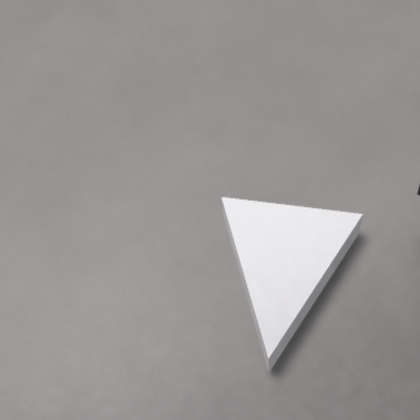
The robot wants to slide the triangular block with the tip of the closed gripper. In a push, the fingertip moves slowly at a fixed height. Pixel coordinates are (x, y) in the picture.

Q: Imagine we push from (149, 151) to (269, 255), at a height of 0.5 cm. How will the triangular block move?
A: It slides along with almost no turn.
